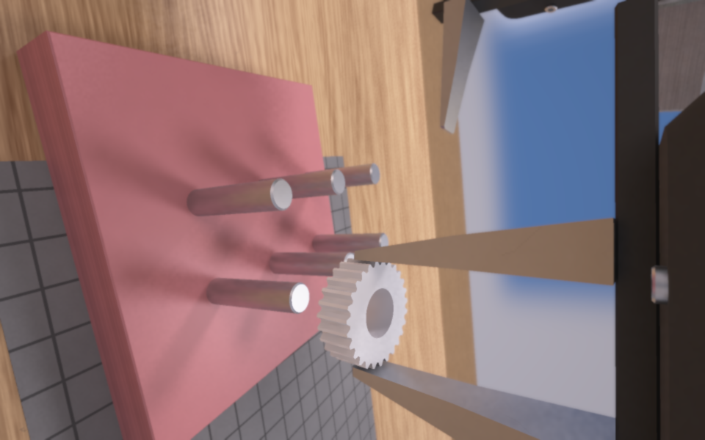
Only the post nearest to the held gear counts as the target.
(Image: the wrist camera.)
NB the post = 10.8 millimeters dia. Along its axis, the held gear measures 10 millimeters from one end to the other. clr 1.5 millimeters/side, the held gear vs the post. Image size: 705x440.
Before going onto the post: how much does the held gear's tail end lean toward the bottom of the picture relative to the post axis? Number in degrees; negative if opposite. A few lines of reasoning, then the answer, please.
Leading end at (352, 307)
10 mm back along its center line: (379, 312)
If it were straight, that would be at (382, 310)
The difference has a component of 2.7 px toward the bottom of the picture
At about 3.63 px/mm, that's 2.7 / 3.63 = 0.7 mm
Its tail end leans asin(0.7 / 10) = 4° that way, so its leading end points toward the top of the picture
=> 4
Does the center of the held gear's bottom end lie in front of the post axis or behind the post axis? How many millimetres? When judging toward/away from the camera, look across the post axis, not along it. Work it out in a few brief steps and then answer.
Leading end at (352, 307), post at (300, 298)
Gap along the axis ≈ 24.6 mm
Pushed straight on, it lands at (288, 301)
Its miss has a component of 12.0 px toward the viewer
Scale that way ≈ 1.84 px/mm
Offset = 12.0 / 1.84 = 6.5 mm
=> 6.5 mm in front
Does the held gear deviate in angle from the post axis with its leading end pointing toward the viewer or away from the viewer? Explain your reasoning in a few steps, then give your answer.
Leading end at (352, 307)
10 mm back along its center line: (379, 312)
If it were straight, that would be at (382, 310)
The difference has a component of 2.1 px toward the viewer
At about 1.49 px/mm, that's 2.1 / 1.49 = 1.4 mm
Its tail end leans asin(1.4 / 10) = 8° that way, so its leading end points away from the viewer
=> Away
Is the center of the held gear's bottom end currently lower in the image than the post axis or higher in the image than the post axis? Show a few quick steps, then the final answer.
Leading end at (352, 307), post at (300, 298)
Gap along the axis ≈ 24.6 mm
Pushed straight on, it lands at (288, 301)
Its miss has a component of 4.4 px toward the bottom of the picture
Scale that way ≈ 3.0 px/mm
Offset = 4.4 / 3.0 = 1.5 mm
=> Lower
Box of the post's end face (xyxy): [292, 284, 308, 312]
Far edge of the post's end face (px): (308, 298)
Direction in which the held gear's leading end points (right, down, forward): [-0.78, 0.00, 0.62]
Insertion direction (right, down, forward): [-0.87, 0.04, 0.50]
